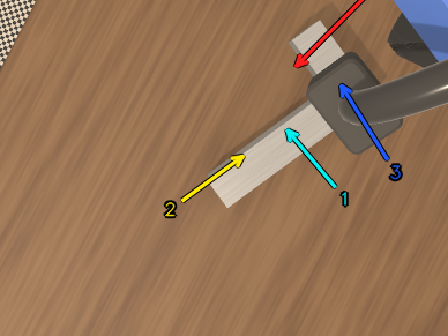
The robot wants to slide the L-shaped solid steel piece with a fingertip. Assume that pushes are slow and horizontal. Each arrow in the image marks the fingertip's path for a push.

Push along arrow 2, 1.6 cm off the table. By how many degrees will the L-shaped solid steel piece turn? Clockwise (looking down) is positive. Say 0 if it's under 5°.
0
